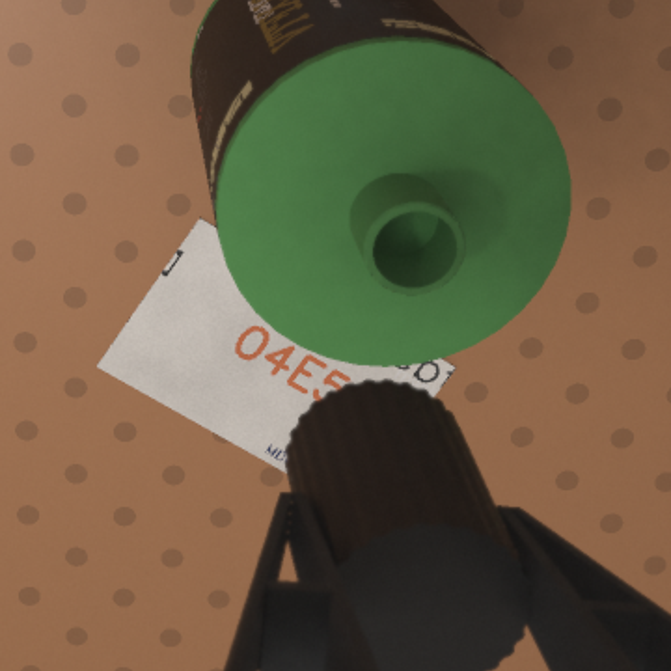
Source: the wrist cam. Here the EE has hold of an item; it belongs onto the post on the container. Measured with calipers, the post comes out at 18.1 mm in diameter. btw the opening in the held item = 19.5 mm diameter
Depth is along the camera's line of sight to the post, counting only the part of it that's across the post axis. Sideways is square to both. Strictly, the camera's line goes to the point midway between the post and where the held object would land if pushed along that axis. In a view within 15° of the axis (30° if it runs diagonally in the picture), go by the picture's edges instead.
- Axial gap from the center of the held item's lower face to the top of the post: 43 mm
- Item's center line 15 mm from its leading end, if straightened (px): (399, 530)
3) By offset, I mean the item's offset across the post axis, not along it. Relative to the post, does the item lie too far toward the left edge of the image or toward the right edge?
It lies too far toward the left edge.
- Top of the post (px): (414, 250)
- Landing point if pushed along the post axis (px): (321, 298)
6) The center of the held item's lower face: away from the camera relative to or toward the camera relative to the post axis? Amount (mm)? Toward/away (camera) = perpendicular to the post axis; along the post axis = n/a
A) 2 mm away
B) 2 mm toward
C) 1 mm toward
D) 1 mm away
A
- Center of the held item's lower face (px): (374, 455)
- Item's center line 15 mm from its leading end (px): (400, 535)
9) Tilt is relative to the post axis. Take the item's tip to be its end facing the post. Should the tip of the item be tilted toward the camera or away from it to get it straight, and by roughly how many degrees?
Away from the camera, 3°
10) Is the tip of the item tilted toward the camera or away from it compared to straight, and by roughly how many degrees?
Toward the camera, 3°
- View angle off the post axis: 30°
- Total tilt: 3°
